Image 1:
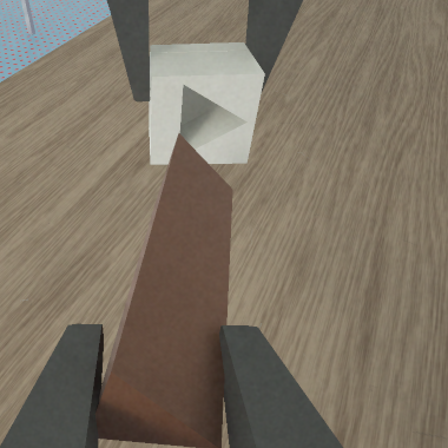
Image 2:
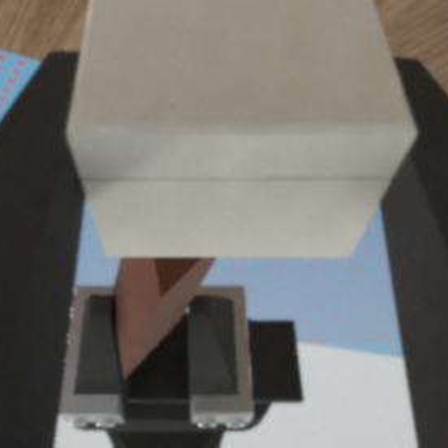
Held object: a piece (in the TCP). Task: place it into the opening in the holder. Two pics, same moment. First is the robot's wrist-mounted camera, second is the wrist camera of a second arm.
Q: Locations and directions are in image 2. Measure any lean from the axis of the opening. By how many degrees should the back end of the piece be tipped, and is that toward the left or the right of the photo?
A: 10.8°, toward the right.
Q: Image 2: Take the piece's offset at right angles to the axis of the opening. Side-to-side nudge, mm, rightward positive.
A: 6.8 mm
